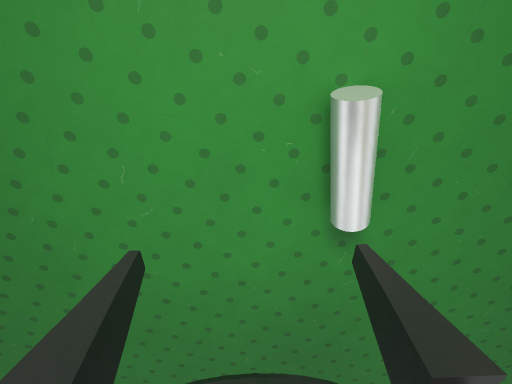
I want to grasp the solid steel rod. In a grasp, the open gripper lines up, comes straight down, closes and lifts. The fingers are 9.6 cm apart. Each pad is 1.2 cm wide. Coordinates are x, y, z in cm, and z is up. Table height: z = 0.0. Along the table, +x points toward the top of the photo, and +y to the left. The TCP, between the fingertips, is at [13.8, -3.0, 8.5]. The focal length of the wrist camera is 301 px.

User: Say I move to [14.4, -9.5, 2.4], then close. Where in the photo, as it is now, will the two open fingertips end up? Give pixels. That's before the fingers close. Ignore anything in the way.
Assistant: [276, 175] and [430, 172]

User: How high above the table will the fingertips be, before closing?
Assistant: 2.4 cm

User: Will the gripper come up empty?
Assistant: Yes.

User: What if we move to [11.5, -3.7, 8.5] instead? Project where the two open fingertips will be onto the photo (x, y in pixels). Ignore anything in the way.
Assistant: [168, 292] and [360, 286]

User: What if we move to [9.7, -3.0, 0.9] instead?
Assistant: [183, 221] and [312, 218]

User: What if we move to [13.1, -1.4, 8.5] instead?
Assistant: [111, 271] and [317, 265]

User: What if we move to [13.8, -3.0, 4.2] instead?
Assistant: [163, 202] and [331, 198]

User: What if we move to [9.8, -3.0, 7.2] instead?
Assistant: [164, 292] and [334, 287]

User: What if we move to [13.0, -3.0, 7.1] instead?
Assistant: [153, 249] and [342, 244]
